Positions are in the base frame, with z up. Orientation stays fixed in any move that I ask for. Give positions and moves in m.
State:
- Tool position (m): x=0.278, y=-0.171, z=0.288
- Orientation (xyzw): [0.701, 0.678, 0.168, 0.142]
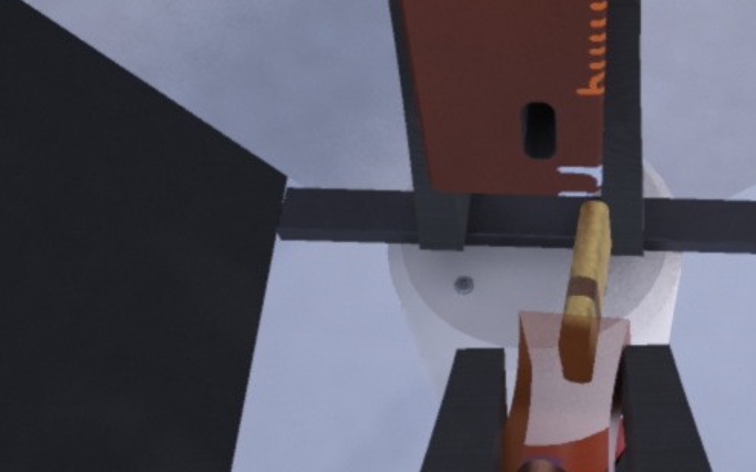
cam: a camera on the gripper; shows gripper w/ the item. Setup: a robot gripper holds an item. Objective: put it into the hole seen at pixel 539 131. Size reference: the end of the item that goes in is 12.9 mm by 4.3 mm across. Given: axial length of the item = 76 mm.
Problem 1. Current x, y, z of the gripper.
x=0.278, y=-0.171, z=0.288
